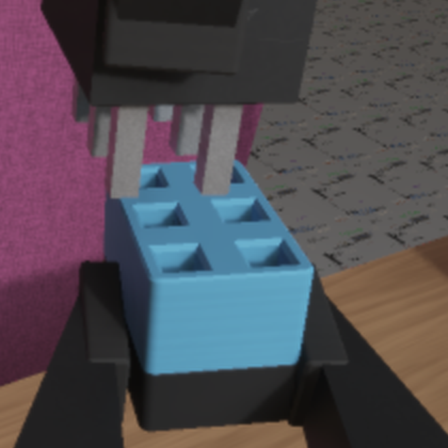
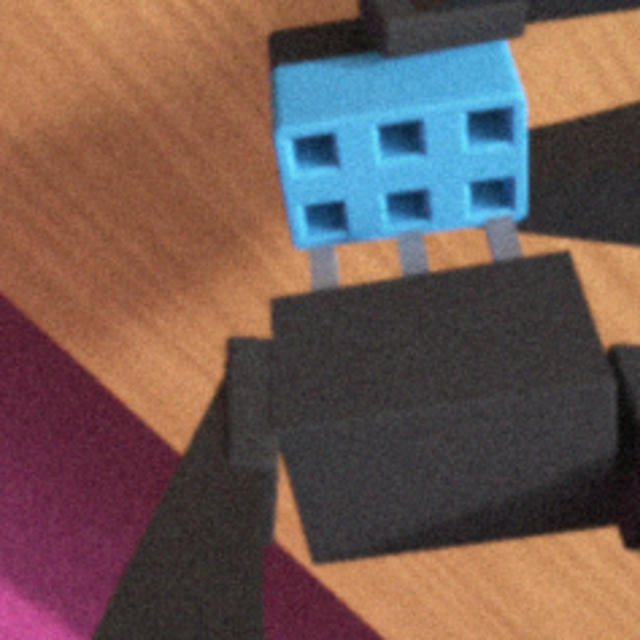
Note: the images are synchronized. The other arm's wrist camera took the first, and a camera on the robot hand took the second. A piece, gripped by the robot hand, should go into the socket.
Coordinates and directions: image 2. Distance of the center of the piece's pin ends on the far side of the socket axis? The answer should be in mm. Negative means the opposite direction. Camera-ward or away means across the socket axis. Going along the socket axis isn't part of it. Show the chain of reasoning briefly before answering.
Image 2: leading end at x=415, y=274, socket at x=403, y=177
Image 1: leading end at x=143, y=150, socket at x=200, y=212
Let g be the gap along the axis, d the offset away from image 2's camera, and s the offset to the right in image 2
s ≈ -0.8 mm
In image 2 it looks 13.5 mm out along the axis: 0.62 g + 0.78 d = 13.5
In image 1 it looks 8.0 mm out along the axis: 0.88 g - 0.17 d - 0.45 s = 8.0
Solving: g = 10.4 mm, d = 9.0 mm
Final answer: 9.0

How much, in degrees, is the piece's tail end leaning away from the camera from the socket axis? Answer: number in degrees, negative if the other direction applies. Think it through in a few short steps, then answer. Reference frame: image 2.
Leading end at x=415, y=274
30 mm back along its center line: x=443, y=434
If it were straight, that would be at x=444, y=442
The difference has a component of 8.0 px closer to the camera
At about 5.31 px/mm, that's 8.0 / 5.31 = 1.5 mm
Its tail end leans asin(1.5 / 30) = 3° that way, so its leading end points farther from the camera
Final answer: -3

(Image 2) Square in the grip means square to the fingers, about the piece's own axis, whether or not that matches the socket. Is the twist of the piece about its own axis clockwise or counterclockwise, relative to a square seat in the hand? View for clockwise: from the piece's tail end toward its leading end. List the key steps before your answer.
Across its leading end, its midline runs from x=317, y=290 to x=514, y=258
Square in the fingers, that would run from x=316, y=272 to x=513, y=276
So it's rolled about 13° counterclockwise
Final answer: Counterclockwise

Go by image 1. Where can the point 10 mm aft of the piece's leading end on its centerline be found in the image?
x=150, y=83

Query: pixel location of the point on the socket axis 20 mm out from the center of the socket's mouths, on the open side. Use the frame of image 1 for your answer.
x=212, y=84

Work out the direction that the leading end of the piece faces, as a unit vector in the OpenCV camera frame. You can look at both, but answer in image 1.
[-0.04, 0.88, 0.48]

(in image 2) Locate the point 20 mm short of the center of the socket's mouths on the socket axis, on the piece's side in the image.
x=420, y=273

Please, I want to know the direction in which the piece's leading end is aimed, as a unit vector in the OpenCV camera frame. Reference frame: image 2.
[0.00, -0.64, 0.77]

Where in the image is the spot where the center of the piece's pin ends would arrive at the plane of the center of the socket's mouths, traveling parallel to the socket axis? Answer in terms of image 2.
x=406, y=226

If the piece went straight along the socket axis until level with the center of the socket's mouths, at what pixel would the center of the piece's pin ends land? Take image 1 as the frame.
x=139, y=215
